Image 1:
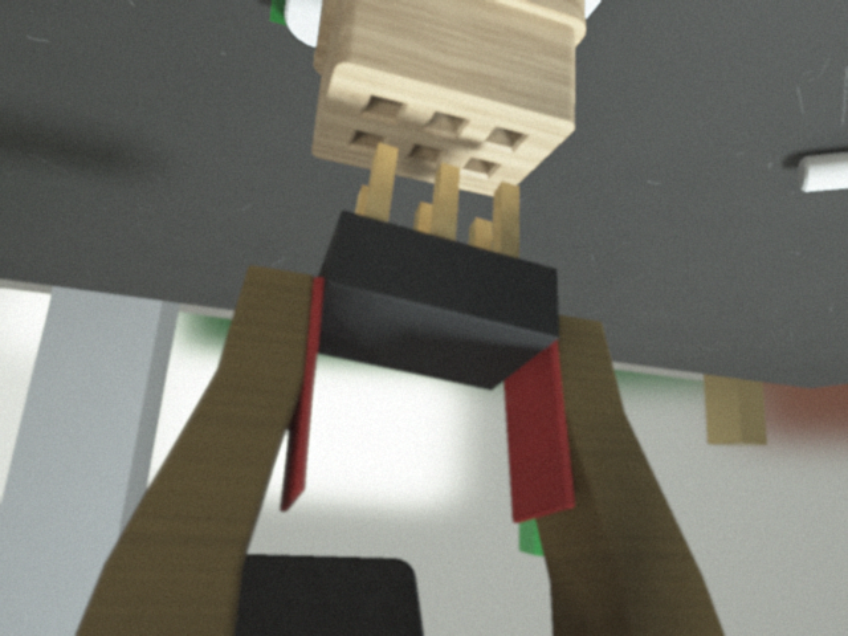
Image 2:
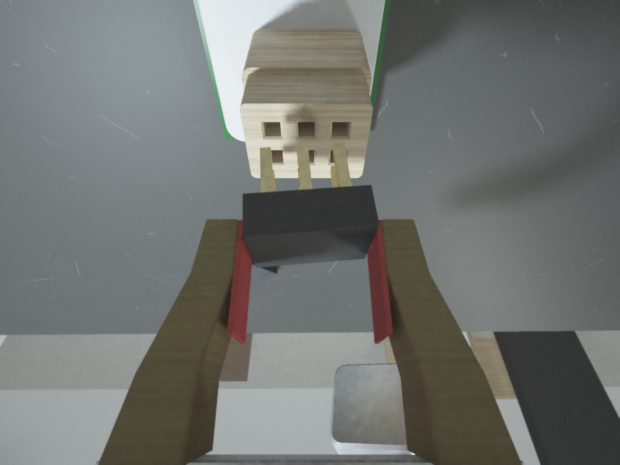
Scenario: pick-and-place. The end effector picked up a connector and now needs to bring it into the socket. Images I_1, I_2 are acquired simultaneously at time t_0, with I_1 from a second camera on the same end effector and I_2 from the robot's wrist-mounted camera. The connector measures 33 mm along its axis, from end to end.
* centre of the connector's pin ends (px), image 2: [302, 160]
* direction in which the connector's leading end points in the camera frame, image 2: [-0.09, -0.90, 0.43]
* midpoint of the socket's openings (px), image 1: [434, 141]
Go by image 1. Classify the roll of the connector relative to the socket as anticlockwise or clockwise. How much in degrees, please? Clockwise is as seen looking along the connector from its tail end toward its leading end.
0°
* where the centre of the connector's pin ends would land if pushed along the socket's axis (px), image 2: [302, 142]
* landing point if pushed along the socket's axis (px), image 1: [439, 145]
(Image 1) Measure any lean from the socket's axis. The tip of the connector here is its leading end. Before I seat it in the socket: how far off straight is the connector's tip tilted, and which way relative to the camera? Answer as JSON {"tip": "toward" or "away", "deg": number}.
{"tip": "away", "deg": 14}
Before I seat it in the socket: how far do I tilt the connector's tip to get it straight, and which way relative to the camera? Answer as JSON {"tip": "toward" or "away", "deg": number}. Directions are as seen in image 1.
{"tip": "toward", "deg": 14}
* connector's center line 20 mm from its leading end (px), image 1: [428, 277]
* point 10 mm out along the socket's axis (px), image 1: [431, 187]
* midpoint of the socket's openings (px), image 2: [306, 144]
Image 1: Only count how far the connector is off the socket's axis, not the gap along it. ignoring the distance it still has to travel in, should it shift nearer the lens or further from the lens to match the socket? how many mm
nearer the lens, 1.3 mm
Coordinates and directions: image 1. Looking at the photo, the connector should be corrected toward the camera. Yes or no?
Yes
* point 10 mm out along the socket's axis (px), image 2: [306, 162]
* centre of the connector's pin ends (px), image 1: [436, 191]
